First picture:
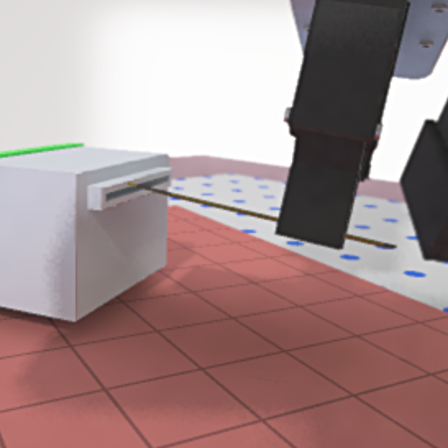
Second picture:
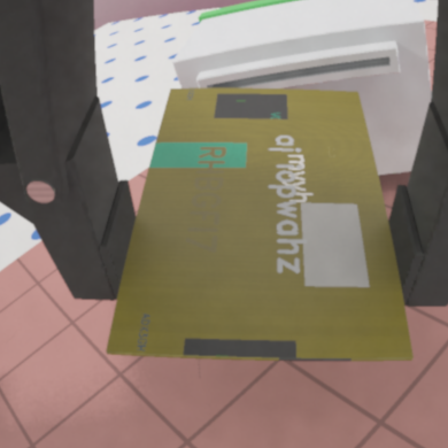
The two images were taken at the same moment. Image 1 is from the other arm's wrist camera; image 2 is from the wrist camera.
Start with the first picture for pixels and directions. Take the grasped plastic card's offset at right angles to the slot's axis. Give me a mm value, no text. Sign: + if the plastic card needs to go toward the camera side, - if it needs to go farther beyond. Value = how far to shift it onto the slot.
-9
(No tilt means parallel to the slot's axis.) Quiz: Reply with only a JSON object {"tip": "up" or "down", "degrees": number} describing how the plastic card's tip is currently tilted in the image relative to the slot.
{"tip": "up", "degrees": 7}
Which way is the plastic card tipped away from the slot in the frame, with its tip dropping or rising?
rising
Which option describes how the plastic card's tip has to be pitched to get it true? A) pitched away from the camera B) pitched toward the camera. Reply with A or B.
A
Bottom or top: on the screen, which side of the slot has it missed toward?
bottom
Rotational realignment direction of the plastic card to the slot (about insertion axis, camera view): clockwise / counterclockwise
counterclockwise
